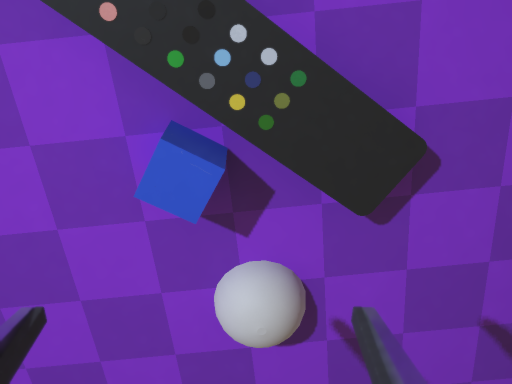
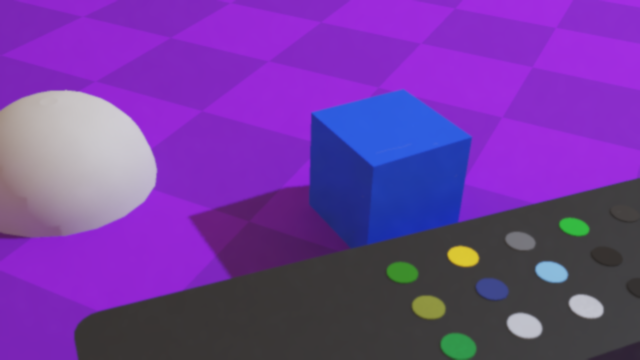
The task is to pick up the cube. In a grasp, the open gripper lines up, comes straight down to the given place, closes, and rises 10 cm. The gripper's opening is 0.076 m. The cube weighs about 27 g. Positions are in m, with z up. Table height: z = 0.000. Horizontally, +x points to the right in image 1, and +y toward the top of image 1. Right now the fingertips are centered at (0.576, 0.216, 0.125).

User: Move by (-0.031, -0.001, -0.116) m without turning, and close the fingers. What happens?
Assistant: It's held firmly, and lifts cleanly.
